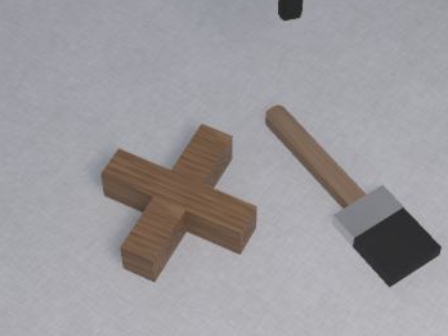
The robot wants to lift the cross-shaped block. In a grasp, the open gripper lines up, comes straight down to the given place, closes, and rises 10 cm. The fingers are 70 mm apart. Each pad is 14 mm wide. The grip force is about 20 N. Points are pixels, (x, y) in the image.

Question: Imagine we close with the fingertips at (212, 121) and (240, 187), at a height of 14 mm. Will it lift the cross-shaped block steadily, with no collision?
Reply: No.
